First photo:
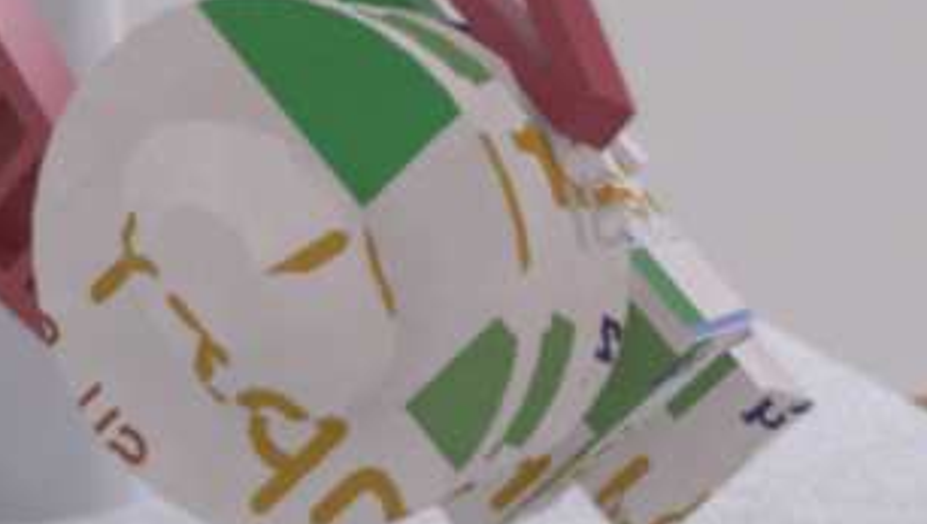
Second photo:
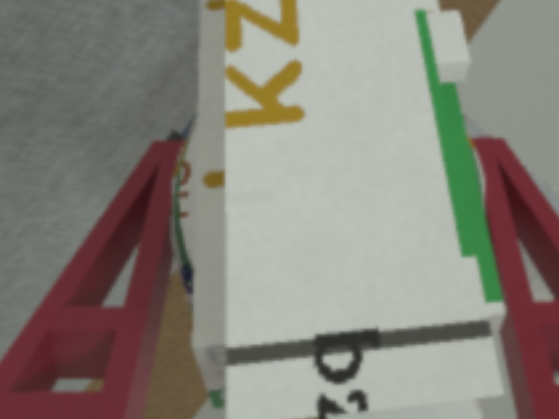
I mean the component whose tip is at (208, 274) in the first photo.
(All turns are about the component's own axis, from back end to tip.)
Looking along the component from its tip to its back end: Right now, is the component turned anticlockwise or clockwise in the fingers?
Clockwise

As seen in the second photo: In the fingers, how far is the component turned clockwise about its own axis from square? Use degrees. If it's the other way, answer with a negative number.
-4.9

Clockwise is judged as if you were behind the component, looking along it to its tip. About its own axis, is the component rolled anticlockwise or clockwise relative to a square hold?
Anticlockwise

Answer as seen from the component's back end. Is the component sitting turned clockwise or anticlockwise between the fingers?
Anticlockwise
